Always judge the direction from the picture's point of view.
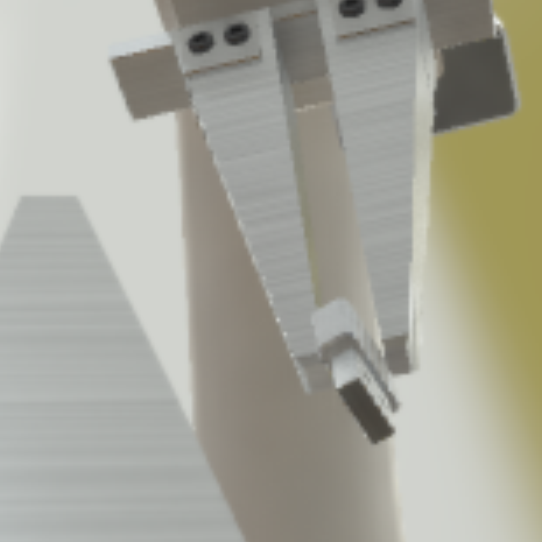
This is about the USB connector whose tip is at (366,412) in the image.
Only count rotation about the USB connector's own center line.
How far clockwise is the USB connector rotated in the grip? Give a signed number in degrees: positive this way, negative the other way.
-18
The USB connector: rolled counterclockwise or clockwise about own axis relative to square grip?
Counterclockwise
